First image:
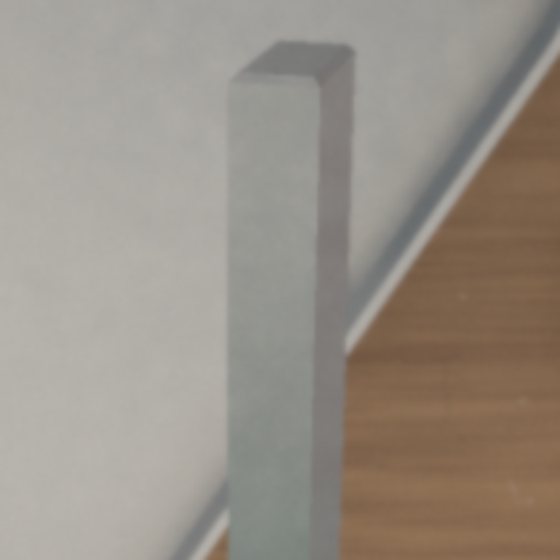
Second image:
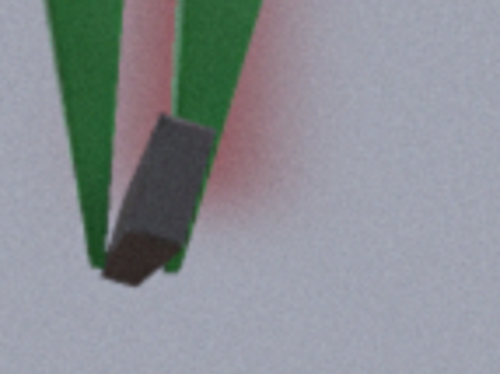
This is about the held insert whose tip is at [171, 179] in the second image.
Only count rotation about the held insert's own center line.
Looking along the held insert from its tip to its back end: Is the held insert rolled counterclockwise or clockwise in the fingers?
clockwise
